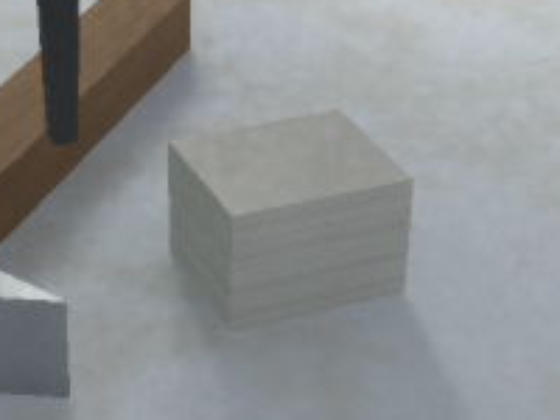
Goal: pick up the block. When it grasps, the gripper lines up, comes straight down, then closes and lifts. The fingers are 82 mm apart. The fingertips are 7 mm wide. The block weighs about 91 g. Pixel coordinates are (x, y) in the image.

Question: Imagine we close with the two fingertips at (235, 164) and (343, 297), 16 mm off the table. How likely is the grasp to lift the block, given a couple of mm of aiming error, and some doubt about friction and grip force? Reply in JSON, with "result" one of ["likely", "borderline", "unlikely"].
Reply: {"result": "likely"}
